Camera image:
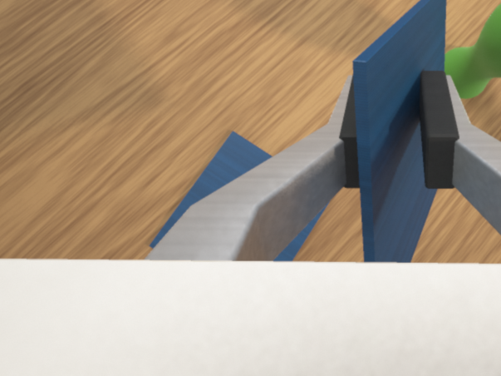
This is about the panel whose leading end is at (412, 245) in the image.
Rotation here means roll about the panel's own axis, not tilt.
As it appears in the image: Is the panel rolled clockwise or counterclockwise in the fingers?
clockwise
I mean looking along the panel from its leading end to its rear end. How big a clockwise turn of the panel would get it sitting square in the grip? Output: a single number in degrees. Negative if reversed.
17
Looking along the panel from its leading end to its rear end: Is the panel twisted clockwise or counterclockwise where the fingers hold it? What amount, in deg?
counterclockwise, 17°
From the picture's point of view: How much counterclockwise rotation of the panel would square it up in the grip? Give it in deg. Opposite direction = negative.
17
